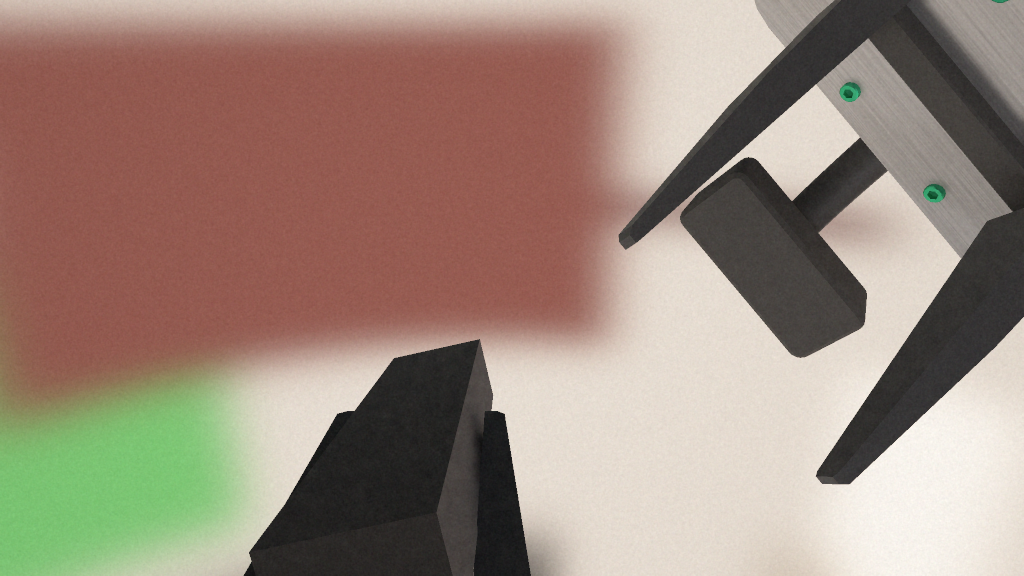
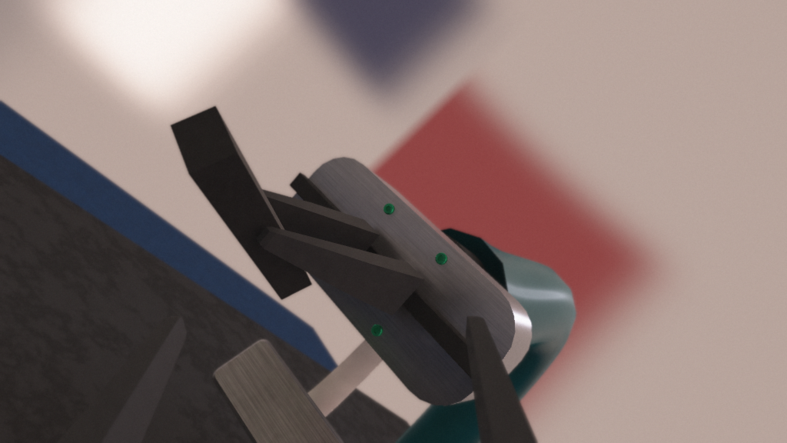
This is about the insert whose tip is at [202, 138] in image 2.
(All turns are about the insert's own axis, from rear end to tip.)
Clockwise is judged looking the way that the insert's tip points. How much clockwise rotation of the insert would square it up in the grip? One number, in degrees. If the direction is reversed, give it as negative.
12.7
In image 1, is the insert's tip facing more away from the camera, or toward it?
Away
